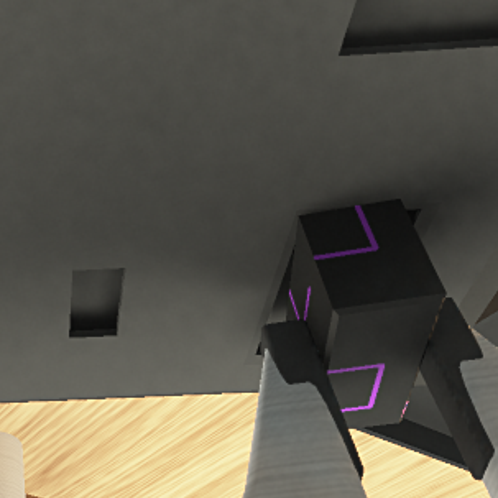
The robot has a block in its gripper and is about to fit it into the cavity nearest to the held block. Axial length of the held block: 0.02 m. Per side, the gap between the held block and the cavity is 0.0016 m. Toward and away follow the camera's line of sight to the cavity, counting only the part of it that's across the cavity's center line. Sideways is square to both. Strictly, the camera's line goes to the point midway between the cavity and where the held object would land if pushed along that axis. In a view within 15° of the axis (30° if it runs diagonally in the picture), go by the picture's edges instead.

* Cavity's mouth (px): [330, 293]
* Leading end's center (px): [334, 276]
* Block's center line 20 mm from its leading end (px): [370, 371]
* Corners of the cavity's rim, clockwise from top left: [306, 218], [423, 212], [350, 354], [256, 358]
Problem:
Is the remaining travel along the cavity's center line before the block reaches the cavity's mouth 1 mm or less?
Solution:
Yes
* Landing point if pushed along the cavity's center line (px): [333, 275]
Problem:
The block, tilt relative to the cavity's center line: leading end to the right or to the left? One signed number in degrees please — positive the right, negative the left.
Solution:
0
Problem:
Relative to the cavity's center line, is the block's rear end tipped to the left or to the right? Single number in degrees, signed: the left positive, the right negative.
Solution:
0
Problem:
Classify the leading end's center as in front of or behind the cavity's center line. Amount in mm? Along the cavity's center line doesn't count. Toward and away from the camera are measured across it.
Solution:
In front, 4 mm
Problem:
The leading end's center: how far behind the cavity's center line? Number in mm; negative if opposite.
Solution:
-4
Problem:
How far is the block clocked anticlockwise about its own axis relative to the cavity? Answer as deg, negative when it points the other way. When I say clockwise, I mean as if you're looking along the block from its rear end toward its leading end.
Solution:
9
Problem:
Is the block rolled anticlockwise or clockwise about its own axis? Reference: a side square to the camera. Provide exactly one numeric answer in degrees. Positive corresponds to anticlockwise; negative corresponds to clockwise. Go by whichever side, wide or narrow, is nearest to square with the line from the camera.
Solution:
-18
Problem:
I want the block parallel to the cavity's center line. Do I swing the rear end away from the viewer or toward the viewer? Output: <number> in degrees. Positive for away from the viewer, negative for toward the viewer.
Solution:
0
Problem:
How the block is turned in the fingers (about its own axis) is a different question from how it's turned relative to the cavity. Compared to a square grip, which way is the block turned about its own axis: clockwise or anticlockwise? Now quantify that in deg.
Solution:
Anticlockwise, 1°
